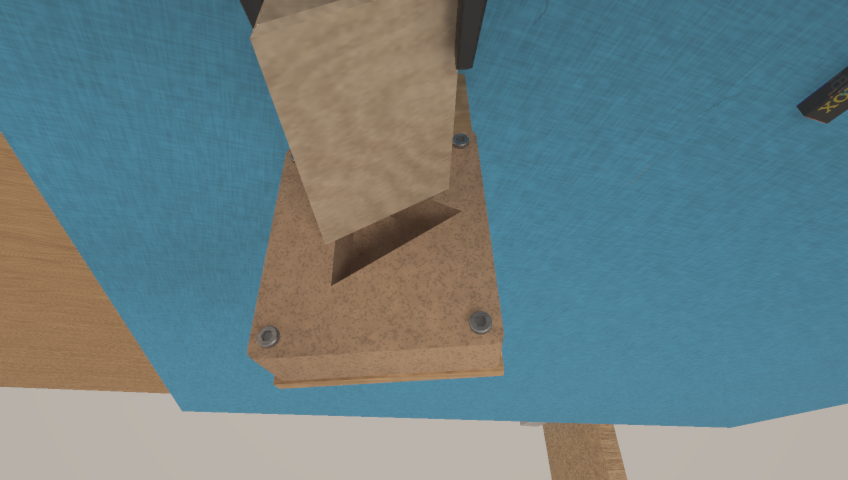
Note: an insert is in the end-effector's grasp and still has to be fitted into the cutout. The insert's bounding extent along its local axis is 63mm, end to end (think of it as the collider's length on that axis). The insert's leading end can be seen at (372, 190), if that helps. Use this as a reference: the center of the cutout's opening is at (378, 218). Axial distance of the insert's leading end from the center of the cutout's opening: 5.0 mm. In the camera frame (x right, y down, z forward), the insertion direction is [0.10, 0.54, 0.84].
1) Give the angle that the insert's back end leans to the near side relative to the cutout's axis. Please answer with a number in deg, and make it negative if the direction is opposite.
+1.9
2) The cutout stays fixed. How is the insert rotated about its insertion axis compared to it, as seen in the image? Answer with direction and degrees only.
clockwise 1.8 degrees
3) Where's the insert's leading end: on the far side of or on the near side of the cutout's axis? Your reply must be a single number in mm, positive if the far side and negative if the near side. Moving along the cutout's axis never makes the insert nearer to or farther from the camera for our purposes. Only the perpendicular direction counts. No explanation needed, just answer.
+6.7
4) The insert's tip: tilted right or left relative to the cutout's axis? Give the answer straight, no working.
Left
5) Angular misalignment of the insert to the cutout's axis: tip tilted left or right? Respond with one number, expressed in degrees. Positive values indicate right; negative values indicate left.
-5.3
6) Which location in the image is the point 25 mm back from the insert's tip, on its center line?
(362, 127)
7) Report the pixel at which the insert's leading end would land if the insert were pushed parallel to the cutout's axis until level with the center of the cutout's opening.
(375, 201)
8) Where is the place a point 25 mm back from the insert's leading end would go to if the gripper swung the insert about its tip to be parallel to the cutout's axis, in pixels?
(352, 128)
